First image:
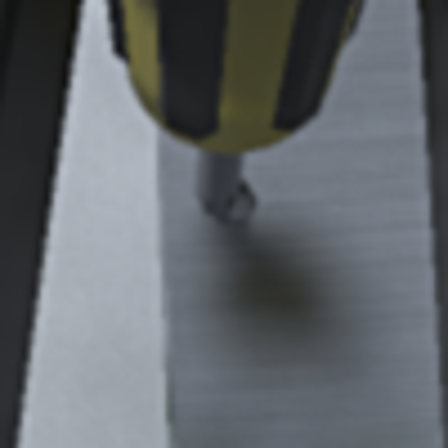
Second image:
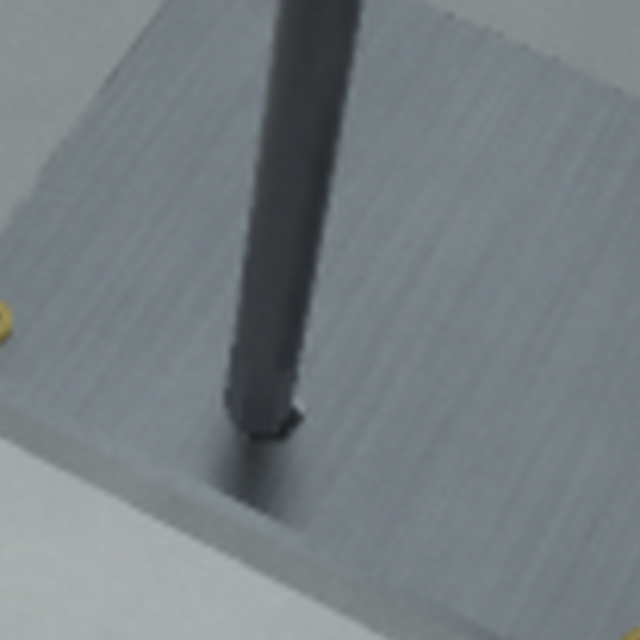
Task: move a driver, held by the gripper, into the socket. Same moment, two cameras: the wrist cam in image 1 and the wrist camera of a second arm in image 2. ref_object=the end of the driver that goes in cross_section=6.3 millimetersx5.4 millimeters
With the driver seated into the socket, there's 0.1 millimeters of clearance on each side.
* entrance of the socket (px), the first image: (231, 201)
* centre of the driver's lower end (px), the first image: (216, 196)
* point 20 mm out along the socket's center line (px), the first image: (224, 167)
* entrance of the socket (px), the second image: (266, 410)
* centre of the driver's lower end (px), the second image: (256, 410)
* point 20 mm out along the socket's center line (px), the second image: (280, 290)
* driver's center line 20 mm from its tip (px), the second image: (278, 275)
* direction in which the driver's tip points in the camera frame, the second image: [0.01, 0.58, 0.82]
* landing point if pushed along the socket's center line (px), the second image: (255, 426)
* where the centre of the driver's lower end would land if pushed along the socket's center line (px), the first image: (217, 201)
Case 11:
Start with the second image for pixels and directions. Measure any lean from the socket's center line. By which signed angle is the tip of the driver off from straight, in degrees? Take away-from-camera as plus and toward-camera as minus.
-4°
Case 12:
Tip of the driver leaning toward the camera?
Yes
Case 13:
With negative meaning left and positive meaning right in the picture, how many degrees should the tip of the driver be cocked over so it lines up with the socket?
2°
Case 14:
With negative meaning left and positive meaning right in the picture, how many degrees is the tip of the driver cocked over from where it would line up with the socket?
-2°
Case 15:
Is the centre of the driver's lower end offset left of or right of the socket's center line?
left
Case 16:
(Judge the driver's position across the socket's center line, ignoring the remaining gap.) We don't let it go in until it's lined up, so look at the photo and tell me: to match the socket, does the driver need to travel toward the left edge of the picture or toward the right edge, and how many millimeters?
Toward the right edge, 1 mm
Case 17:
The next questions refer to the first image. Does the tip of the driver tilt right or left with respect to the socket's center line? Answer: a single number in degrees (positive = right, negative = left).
-5
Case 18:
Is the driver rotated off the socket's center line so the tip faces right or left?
left
